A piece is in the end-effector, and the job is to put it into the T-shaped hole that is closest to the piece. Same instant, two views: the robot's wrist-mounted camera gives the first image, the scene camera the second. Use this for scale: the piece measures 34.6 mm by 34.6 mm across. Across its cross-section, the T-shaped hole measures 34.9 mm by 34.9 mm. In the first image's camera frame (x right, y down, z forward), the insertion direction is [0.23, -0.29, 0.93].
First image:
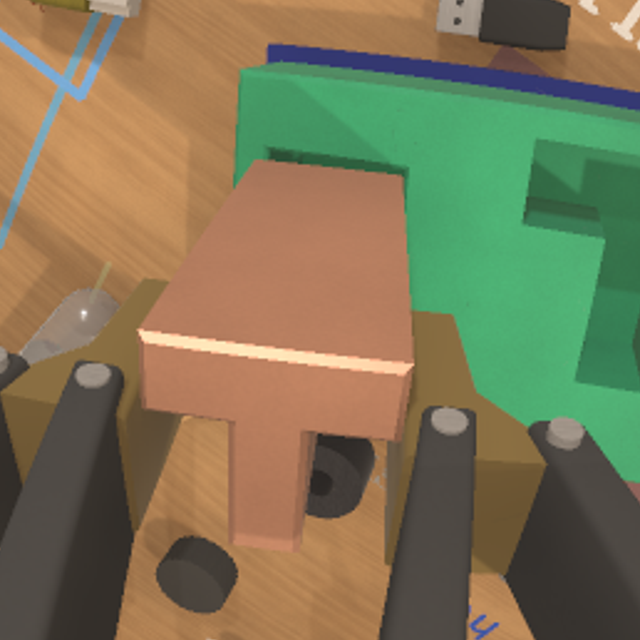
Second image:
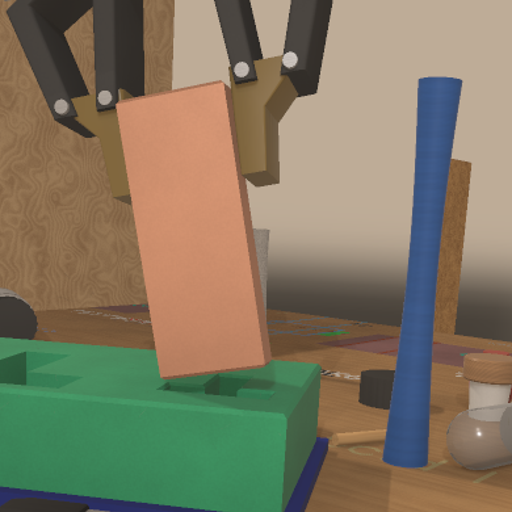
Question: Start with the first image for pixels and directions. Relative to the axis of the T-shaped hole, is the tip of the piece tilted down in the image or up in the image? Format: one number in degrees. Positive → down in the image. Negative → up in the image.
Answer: -3.1
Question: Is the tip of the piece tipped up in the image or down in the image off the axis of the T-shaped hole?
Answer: Up
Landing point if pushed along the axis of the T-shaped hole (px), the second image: (224, 384)
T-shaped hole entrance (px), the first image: (328, 228)
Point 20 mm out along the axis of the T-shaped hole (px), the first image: (303, 253)
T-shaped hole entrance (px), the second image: (224, 384)
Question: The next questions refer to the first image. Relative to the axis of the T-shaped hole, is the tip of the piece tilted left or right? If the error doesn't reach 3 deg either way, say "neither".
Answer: Left
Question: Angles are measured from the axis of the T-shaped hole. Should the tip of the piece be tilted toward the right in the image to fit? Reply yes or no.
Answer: yes
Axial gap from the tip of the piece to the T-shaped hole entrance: 5.9 mm
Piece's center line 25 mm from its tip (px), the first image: (311, 276)
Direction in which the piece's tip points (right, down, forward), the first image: [0.03, -0.35, 0.94]
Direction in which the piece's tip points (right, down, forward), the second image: [0.15, 0.98, 0.13]
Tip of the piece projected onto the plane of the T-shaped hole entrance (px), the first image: (328, 228)
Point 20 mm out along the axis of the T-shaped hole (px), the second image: (227, 325)
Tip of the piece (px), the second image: (225, 367)
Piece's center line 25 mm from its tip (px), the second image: (214, 293)
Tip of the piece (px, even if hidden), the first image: (322, 235)
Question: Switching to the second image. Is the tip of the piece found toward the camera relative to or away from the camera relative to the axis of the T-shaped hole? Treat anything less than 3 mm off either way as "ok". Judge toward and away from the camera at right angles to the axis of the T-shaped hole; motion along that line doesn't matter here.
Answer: ok
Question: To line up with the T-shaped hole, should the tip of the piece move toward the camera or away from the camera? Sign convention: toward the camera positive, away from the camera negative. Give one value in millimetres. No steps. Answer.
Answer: 0.0
